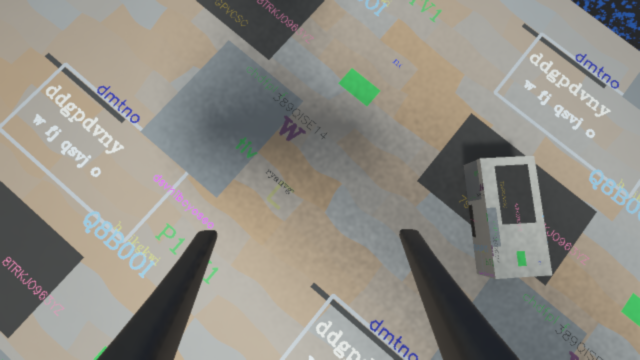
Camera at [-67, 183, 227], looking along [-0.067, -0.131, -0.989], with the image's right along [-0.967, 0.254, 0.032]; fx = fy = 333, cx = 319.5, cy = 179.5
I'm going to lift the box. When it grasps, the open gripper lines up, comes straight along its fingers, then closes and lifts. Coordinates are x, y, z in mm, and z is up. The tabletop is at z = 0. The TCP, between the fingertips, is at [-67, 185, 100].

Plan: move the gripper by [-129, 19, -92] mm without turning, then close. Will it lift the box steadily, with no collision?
Yes

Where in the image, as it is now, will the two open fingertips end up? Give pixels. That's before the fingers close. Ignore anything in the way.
[452, 209] and [553, 208]

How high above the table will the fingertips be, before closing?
8 mm

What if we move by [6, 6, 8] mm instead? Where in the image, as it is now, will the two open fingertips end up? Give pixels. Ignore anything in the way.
[198, 255] and [395, 254]

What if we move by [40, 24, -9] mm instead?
[133, 321] and [312, 318]

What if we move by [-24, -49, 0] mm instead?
[250, 97] and [421, 99]
